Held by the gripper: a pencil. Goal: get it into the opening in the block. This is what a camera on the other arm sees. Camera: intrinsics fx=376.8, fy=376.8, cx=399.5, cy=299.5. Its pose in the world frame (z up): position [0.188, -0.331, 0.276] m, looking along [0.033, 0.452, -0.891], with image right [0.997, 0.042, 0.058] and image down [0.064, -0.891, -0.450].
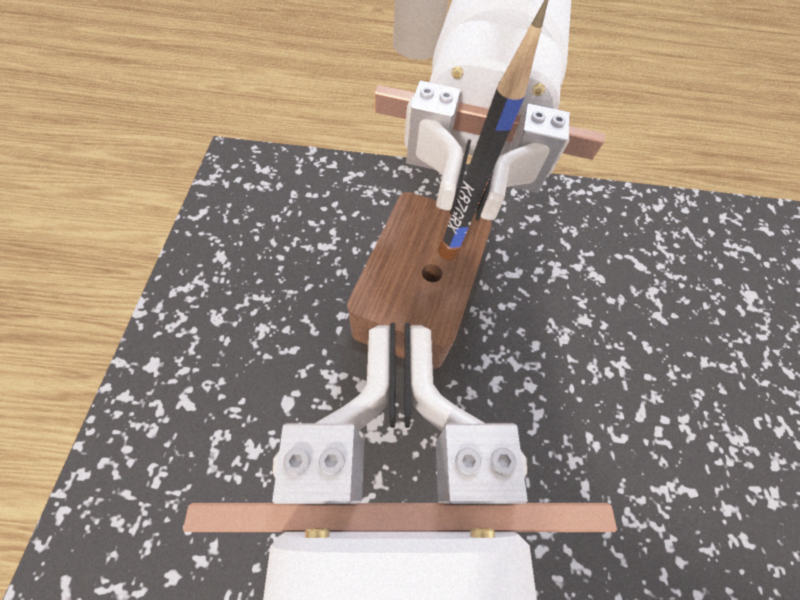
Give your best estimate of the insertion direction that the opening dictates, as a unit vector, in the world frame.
[0.00, 0.00, -1.00]
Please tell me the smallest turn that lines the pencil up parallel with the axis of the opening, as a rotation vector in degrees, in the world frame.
[1, -3, 0]
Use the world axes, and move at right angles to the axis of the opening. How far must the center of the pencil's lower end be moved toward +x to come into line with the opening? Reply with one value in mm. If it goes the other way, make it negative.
-4.8
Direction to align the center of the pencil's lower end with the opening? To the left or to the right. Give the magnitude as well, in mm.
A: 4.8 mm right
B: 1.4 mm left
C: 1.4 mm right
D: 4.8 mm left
D
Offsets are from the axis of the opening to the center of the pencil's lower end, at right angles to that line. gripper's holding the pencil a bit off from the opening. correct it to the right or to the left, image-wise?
to the left
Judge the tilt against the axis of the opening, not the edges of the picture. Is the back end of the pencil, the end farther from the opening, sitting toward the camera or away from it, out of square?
Away from it
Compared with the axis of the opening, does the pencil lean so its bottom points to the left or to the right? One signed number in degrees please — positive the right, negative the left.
-2.8
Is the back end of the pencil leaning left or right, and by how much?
Right, 2.8°
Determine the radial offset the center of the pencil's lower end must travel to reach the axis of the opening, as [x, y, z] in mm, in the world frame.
[-4.8, 0.7, 0.0]
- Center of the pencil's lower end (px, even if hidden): (447,252)
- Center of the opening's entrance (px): (432,273)
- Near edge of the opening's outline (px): (429,282)
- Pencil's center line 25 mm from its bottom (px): (460,220)
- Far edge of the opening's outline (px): (434,264)
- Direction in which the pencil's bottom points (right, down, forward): [-0.11, 0.46, 0.88]
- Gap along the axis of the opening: 21.2 mm
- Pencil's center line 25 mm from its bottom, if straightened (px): (457,220)
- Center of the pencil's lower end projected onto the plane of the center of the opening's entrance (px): (440,274)
